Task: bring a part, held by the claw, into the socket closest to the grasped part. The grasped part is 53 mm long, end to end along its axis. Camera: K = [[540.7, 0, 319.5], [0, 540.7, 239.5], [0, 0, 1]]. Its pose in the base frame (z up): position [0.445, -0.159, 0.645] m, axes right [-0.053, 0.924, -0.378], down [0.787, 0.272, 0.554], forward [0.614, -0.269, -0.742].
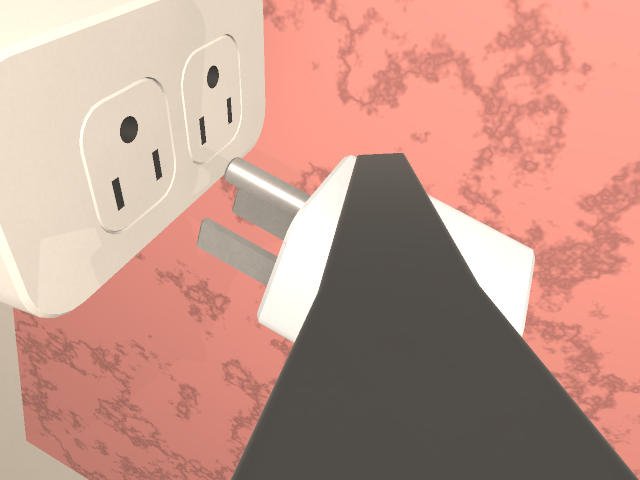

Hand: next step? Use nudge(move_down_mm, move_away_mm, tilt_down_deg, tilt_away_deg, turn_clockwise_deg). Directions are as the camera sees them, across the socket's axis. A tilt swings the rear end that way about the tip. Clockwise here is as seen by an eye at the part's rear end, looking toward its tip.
nudge(-2.3, 3.2, -13, -9, -1)
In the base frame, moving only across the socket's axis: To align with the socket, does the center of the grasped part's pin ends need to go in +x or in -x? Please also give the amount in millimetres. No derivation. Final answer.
0.0 mm
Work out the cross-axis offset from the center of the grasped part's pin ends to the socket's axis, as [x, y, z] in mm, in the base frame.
[0.0, 0.0, -4.0]
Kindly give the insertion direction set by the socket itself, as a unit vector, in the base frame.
[0.02, -1.00, 0.00]
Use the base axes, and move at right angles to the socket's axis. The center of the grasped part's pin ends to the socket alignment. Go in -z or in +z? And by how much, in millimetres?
-z, 4.0 mm
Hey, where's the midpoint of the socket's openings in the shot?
[134, 156]
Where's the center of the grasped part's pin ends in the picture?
[224, 193]
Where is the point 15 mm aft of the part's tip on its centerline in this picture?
[295, 232]
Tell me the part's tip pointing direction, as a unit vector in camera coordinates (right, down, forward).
[-0.87, -0.48, 0.11]
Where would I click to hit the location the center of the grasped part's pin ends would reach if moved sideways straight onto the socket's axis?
[234, 183]
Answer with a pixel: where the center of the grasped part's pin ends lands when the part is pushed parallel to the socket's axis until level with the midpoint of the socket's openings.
[121, 165]
